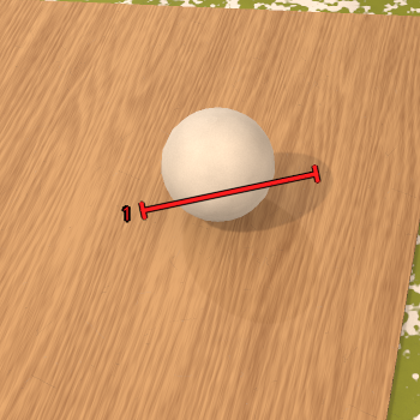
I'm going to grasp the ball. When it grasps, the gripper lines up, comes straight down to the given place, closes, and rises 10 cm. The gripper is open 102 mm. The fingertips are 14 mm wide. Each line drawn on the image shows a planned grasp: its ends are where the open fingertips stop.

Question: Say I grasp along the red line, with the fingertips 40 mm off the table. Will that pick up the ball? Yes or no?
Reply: No
